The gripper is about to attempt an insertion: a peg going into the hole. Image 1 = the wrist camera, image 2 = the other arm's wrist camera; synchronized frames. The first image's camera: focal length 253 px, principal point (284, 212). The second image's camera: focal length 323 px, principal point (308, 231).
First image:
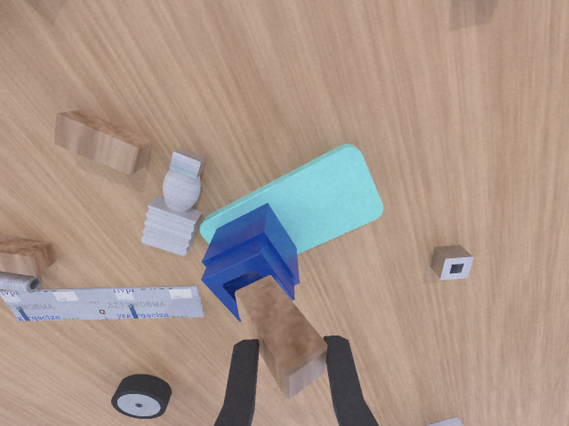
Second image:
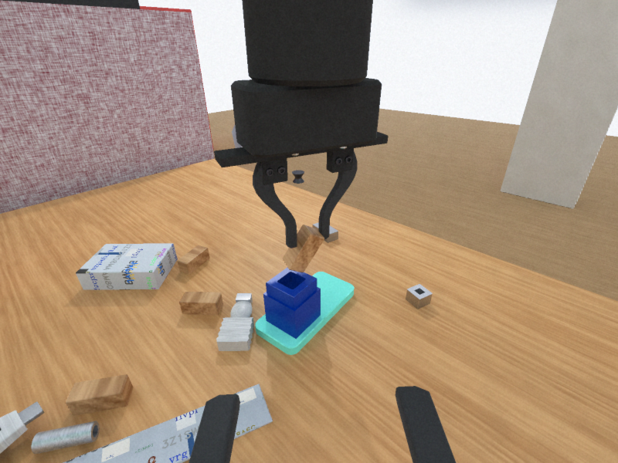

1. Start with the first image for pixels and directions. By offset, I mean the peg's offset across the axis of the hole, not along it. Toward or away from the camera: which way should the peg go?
Away from the camera
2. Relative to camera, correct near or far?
Far
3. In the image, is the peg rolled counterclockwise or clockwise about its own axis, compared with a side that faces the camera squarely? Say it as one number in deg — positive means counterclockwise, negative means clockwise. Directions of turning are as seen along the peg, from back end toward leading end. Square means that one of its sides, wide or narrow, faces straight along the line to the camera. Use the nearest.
-17
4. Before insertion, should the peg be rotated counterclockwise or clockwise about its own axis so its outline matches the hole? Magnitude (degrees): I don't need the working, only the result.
Counterclockwise, 26°
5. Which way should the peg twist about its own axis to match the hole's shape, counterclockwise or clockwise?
Counterclockwise
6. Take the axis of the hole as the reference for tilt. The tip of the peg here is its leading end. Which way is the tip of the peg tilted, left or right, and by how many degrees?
Left, 32 degrees
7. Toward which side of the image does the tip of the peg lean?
Left
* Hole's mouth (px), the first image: (249, 290)
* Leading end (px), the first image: (254, 294)
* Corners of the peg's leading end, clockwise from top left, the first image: (236, 290), (268, 275), (270, 298), (240, 313)
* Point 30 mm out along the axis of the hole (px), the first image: (237, 358)
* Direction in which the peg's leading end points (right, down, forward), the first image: [-0.54, -0.44, 0.72]
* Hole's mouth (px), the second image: (291, 280)
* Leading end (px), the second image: (292, 266)
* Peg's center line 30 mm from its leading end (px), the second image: (311, 235)
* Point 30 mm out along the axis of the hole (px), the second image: (289, 248)
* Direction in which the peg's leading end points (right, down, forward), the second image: [-0.50, 0.82, 0.28]
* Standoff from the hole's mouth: 8 mm
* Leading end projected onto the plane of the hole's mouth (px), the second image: (292, 274)
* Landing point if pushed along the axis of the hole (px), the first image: (256, 279)
